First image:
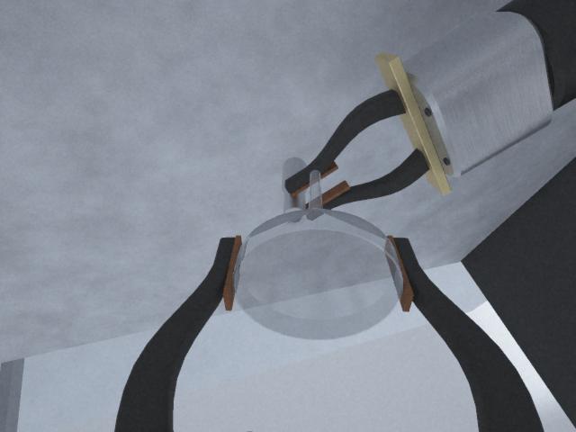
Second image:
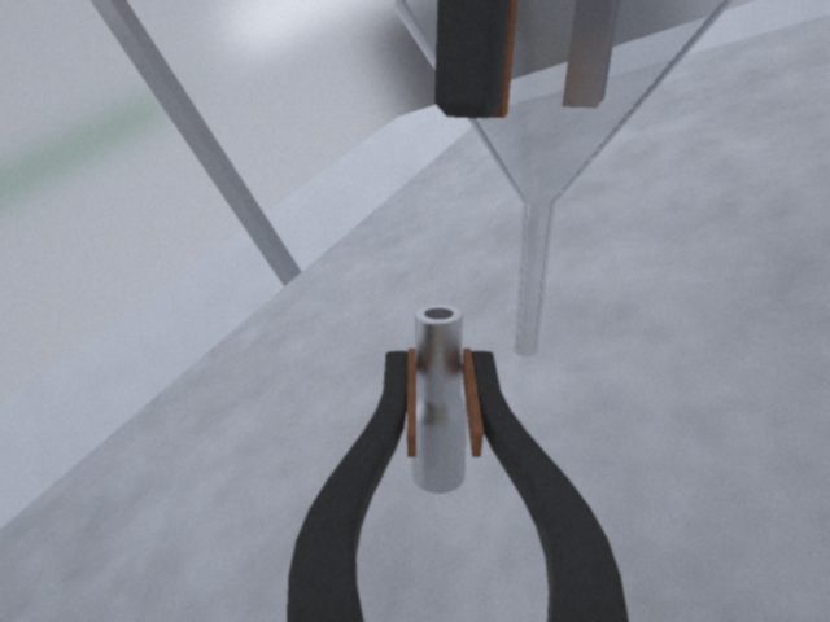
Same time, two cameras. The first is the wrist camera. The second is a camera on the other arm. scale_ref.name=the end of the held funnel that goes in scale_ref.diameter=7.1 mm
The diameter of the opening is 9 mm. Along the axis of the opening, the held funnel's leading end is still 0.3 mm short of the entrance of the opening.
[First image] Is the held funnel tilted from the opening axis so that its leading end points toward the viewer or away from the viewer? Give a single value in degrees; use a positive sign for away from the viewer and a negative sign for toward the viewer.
0

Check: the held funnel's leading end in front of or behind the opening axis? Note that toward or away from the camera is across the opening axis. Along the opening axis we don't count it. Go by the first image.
in front

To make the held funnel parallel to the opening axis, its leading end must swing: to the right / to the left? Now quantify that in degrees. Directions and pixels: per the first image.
2 deg left
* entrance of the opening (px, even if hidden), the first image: (294, 217)
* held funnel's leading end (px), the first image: (315, 174)
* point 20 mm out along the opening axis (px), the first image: (294, 238)
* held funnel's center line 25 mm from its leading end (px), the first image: (315, 199)
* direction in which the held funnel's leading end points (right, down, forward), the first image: [0.06, -0.62, 0.78]
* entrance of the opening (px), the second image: (438, 313)
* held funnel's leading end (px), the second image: (525, 351)
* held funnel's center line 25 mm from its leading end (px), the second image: (534, 254)
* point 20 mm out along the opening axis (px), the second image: (438, 248)
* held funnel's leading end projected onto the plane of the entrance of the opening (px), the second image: (525, 352)
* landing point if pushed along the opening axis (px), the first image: (315, 174)

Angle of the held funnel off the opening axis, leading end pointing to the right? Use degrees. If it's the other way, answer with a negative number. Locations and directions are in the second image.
-1
